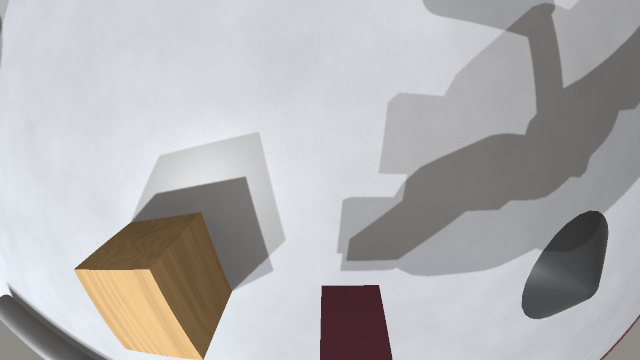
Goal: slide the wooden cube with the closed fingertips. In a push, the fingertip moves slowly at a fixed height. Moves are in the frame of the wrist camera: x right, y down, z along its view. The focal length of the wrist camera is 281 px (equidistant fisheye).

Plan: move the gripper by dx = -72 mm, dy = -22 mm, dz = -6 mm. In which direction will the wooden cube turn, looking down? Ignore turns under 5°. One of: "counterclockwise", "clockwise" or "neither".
counterclockwise

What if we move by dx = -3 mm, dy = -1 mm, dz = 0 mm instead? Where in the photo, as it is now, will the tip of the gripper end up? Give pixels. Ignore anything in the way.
(341, 288)
